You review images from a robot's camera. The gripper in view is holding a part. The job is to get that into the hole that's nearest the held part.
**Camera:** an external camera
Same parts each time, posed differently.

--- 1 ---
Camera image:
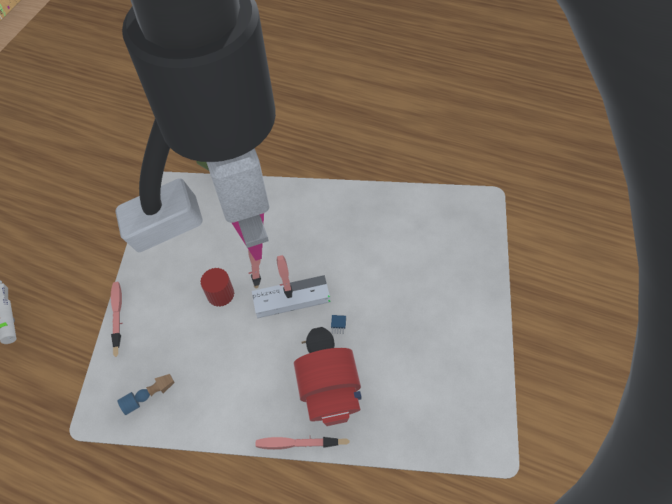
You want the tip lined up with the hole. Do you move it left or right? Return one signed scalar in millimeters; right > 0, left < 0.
4.8
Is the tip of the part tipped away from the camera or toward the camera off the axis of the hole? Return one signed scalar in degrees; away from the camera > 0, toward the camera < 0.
5.4
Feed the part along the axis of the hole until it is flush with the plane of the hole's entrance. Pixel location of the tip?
[261, 301]

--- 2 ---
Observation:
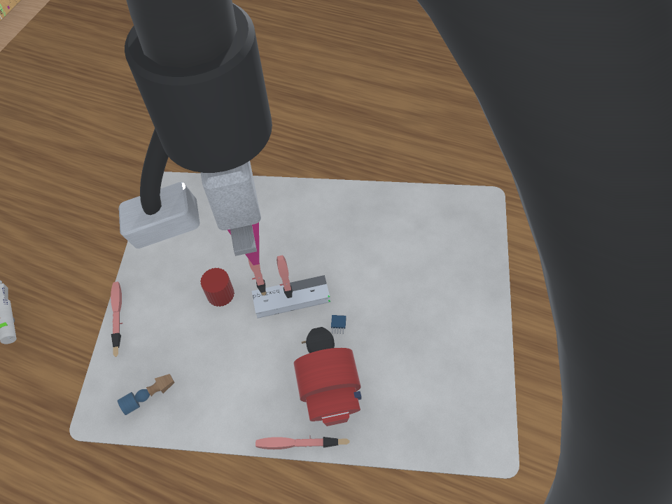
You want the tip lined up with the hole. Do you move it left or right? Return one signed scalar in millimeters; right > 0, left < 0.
0.0
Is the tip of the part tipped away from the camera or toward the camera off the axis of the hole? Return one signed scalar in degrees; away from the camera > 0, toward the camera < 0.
0.0
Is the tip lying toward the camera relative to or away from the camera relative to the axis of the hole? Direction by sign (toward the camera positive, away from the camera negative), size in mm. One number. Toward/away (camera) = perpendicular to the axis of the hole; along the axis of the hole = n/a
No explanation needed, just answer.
0.0
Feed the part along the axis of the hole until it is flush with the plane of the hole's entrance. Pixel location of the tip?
[266, 300]
